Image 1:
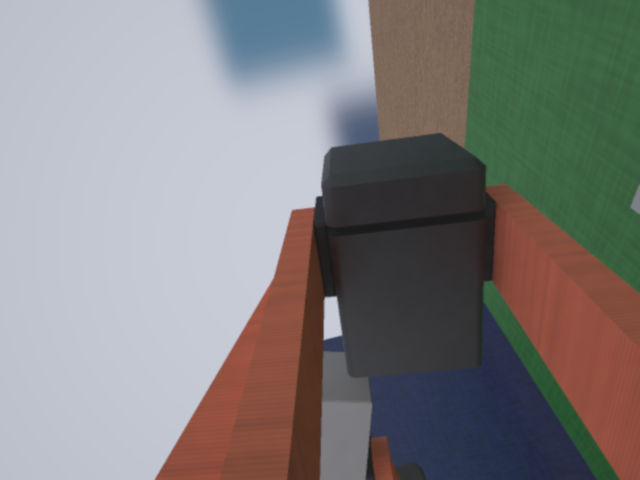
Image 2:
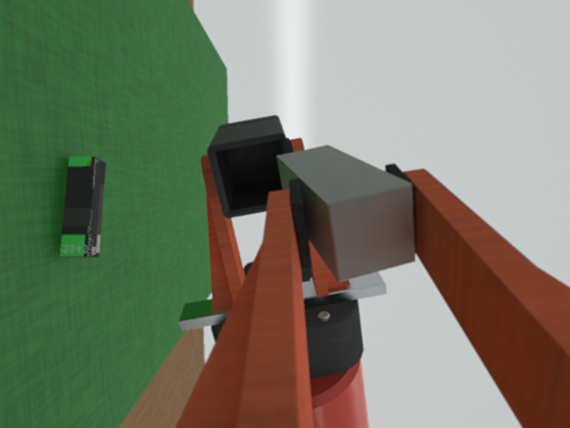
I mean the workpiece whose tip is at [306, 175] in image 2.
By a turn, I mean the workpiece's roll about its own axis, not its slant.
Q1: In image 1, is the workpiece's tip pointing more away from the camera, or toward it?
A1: toward
